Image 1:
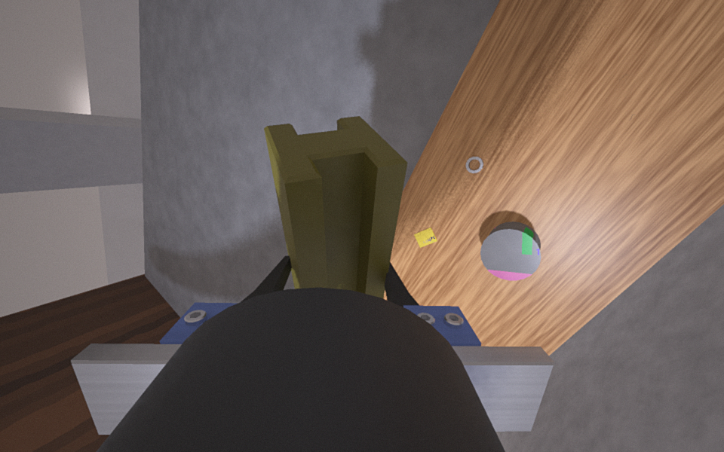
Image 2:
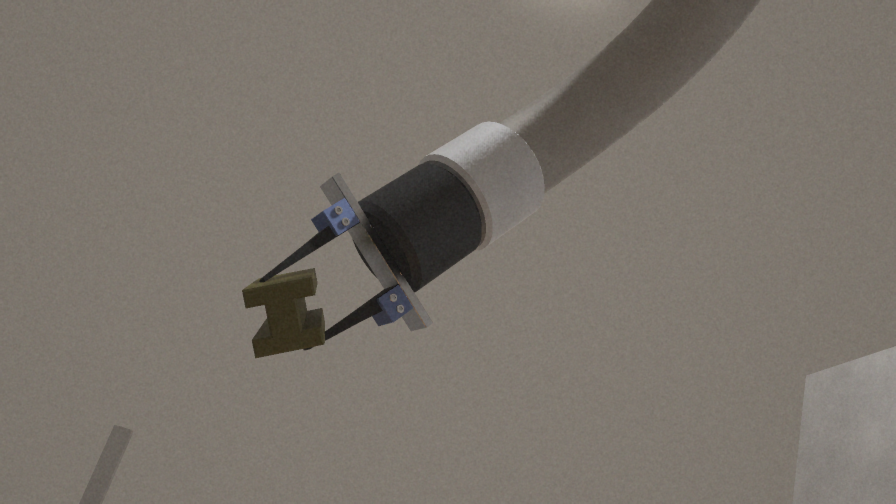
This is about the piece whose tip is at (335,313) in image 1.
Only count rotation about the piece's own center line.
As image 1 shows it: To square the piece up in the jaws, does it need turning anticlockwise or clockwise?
Clockwise
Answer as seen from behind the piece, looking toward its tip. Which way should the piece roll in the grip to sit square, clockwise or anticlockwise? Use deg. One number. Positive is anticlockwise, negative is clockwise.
-21
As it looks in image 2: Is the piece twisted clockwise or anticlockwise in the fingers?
Clockwise
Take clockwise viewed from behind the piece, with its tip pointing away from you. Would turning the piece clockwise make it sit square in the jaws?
Yes
